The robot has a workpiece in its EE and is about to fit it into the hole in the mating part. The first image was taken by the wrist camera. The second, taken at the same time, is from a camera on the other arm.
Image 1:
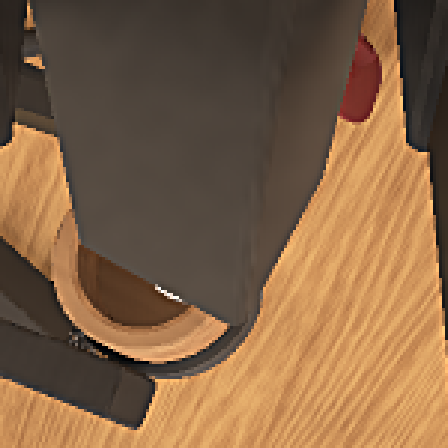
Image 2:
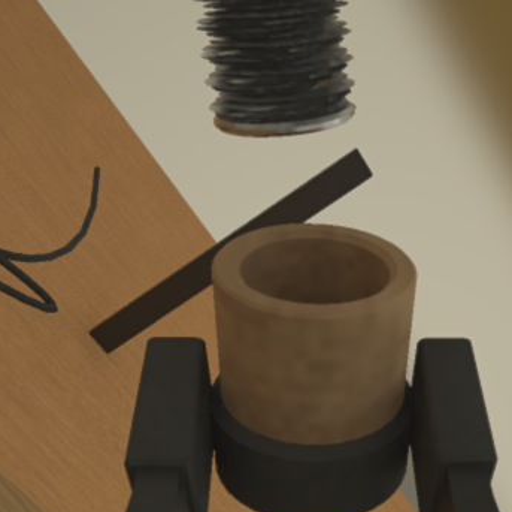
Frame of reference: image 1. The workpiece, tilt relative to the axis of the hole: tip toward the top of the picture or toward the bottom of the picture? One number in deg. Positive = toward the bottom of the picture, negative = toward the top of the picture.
5
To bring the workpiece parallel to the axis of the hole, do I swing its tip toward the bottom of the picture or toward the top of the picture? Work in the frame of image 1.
up
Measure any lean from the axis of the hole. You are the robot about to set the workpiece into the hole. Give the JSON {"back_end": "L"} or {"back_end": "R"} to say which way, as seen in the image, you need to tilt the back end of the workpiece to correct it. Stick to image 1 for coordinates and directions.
{"back_end": "L"}
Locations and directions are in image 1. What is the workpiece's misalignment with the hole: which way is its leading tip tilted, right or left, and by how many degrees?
Left, 7 degrees
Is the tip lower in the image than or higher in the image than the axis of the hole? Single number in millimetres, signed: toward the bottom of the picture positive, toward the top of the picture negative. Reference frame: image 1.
0
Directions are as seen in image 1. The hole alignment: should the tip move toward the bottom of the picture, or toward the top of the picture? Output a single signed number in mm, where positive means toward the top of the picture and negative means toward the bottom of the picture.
0
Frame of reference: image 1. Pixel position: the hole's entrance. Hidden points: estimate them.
(143, 257)
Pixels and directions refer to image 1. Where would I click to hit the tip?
(201, 238)
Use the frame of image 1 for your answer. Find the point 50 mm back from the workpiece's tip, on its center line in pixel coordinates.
(207, 100)
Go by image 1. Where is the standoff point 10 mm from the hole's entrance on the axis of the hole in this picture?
(130, 244)
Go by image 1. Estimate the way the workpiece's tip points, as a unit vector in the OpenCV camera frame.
[-0.11, 0.40, 0.91]
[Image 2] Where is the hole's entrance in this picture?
(315, 263)
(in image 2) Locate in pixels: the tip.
(285, 121)
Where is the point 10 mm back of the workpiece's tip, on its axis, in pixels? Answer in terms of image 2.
(272, 15)
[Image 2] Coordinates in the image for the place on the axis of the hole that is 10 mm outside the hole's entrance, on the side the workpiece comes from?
(317, 174)
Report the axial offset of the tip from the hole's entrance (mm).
13 mm
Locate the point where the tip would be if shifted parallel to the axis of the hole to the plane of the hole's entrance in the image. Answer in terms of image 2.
(286, 232)
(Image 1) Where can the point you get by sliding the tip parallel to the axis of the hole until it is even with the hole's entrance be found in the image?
(212, 253)
